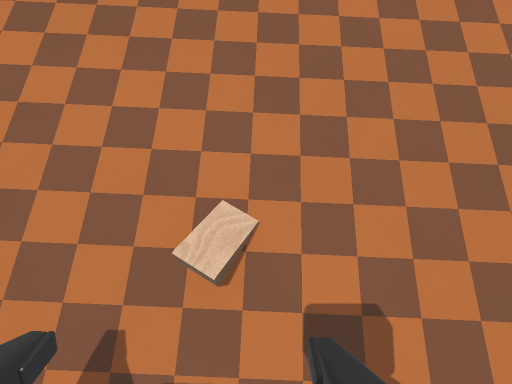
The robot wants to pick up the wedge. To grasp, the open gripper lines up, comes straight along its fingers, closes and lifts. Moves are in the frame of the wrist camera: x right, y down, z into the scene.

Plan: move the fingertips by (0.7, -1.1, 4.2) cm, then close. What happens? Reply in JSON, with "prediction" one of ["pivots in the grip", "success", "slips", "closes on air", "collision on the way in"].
{"prediction": "slips"}
